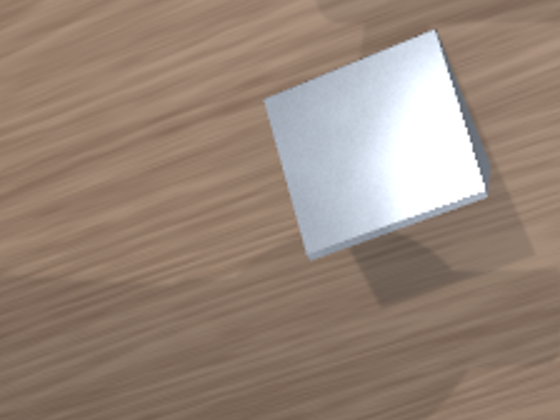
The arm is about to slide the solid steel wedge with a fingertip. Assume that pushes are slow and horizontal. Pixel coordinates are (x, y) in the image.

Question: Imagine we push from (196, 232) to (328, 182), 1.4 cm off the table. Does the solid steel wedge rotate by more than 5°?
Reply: No

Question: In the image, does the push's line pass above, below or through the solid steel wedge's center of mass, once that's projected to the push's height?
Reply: Through it

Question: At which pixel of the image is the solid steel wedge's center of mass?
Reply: (384, 159)
